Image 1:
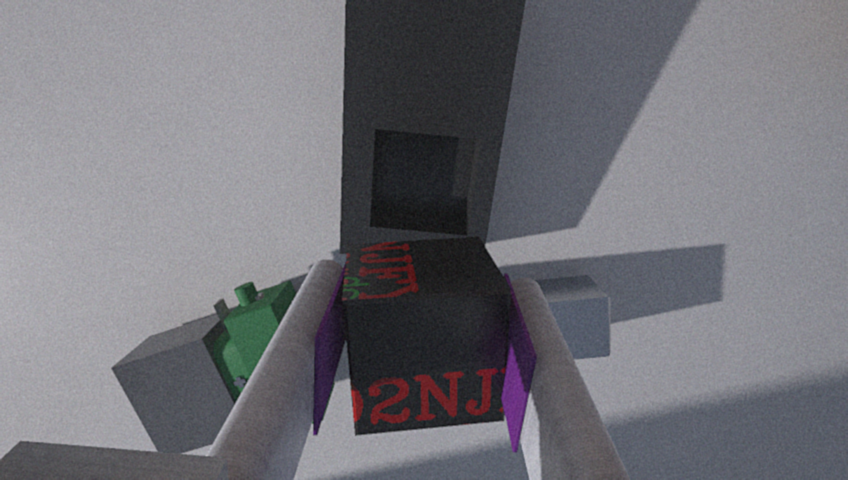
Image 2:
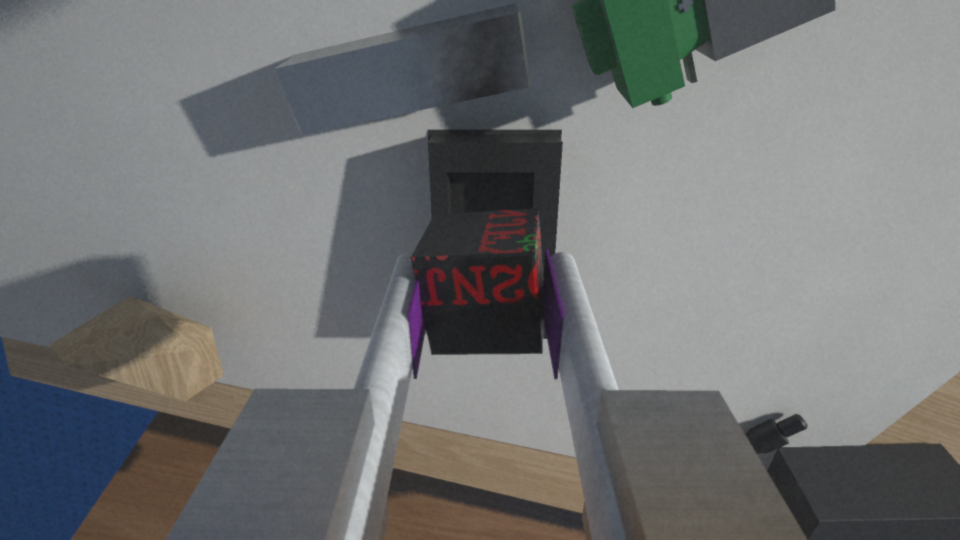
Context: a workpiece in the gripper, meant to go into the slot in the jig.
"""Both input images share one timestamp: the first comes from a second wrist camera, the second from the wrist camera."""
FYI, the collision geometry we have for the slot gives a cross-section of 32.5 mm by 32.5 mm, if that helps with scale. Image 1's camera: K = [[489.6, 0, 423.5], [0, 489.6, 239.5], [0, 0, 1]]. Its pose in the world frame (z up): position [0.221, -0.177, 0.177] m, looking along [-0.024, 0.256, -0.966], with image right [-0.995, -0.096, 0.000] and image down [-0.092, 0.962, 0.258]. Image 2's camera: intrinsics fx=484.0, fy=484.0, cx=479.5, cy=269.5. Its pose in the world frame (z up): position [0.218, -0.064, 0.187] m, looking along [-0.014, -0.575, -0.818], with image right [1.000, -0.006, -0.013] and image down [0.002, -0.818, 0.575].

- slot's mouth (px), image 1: x=423, y=184
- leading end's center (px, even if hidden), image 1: x=415, y=297
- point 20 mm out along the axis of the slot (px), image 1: x=421, y=207
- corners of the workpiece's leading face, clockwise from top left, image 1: x=350, y=246, x=475, y=238, x=473, y=343, x=359, y=353
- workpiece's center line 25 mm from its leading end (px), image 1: x=429, y=366
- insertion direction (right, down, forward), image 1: [0.02, -0.43, 0.90]
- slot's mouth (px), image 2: x=490, y=214
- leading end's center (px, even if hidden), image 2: x=491, y=257
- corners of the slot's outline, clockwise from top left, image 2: x=446, y=172, x=534, y=172, x=530, y=253, x=449, y=253
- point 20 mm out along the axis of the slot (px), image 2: x=490, y=232
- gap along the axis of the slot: 56.8 mm
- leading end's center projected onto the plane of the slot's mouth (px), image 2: x=490, y=197
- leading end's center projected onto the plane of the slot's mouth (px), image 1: x=421, y=204

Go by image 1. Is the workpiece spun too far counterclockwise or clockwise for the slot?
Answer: Counterclockwise

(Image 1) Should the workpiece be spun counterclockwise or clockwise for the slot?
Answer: Clockwise

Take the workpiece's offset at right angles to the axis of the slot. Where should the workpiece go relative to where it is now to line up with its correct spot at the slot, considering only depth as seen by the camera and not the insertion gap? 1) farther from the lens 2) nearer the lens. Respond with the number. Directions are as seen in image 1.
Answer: 2

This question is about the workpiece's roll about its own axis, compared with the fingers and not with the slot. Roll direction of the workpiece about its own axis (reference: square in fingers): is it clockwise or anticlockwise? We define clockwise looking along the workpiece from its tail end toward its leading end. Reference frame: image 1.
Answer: anticlockwise

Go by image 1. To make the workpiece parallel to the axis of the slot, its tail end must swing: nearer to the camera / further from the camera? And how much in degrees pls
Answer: further, 4°

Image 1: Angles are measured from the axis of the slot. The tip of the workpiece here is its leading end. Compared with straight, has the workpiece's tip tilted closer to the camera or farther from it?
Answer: Farther from the camera.

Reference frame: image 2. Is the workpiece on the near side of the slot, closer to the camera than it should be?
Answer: Yes
